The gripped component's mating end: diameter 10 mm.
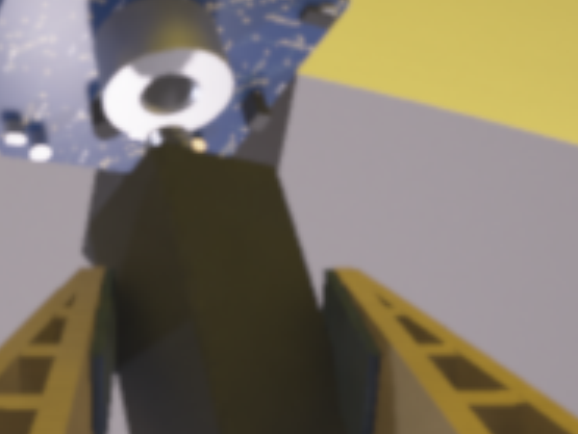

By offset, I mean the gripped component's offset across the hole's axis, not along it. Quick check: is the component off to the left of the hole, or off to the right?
It's off to the left.
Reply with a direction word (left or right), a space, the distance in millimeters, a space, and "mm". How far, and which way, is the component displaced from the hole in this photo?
left 2.7 mm
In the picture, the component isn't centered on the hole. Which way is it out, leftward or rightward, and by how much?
Leftward, 2.7 mm
